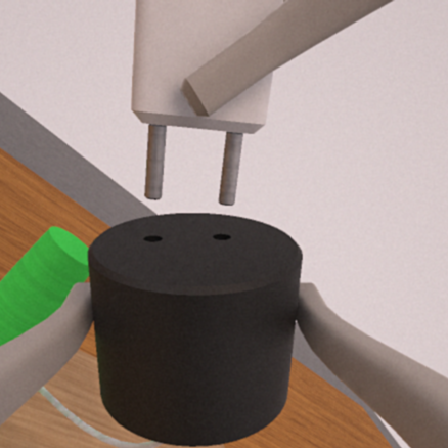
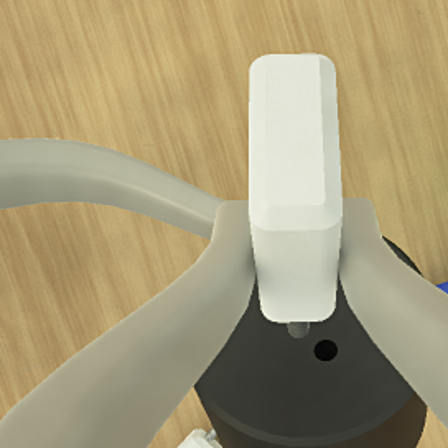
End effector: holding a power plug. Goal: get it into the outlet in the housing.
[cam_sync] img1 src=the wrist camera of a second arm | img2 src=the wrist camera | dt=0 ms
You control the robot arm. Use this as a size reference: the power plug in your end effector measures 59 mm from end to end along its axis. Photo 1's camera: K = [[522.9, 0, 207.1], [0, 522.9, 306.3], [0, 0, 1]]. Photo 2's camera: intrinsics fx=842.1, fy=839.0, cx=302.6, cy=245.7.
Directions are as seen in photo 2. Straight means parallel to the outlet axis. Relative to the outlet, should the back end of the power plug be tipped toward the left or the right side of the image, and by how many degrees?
Toward the left side, 4 degrees
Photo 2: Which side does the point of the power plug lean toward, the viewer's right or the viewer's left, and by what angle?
The viewer's left, 4°
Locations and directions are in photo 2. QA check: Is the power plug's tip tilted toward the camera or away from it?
The tip is tilted 6° away from the camera.
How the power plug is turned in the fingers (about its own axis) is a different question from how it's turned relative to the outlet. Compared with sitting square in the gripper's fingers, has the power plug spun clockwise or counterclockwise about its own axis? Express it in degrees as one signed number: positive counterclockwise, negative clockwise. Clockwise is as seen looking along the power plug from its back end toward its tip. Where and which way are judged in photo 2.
0
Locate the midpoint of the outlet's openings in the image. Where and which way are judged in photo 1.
(187, 238)
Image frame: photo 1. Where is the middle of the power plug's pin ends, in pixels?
(190, 201)
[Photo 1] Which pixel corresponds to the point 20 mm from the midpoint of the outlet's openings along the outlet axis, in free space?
(187, 164)
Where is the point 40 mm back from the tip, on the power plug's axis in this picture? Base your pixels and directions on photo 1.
(206, 26)
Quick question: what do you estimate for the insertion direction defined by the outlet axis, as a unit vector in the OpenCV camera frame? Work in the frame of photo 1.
[-0.02, 0.89, 0.46]
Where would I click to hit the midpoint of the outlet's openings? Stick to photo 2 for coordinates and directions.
(325, 311)
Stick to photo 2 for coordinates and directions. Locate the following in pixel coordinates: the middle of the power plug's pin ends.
(297, 287)
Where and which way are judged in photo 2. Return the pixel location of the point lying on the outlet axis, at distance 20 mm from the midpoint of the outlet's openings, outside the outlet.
(319, 265)
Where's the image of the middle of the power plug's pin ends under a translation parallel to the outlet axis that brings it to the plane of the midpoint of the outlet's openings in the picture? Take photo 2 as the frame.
(302, 313)
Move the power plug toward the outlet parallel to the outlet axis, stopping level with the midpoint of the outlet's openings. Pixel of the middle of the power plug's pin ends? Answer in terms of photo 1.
(190, 244)
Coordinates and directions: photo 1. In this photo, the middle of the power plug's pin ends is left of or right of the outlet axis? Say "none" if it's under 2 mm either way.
none
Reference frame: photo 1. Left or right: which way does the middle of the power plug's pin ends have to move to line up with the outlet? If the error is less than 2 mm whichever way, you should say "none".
none
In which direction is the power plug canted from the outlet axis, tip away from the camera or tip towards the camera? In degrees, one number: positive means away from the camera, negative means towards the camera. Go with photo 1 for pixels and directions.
-5
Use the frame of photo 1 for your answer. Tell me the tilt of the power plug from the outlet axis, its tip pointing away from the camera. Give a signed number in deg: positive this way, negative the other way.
-5
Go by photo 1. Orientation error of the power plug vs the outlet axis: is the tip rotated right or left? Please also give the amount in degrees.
left, 5 degrees
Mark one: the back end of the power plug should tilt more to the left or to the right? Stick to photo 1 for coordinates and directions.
left
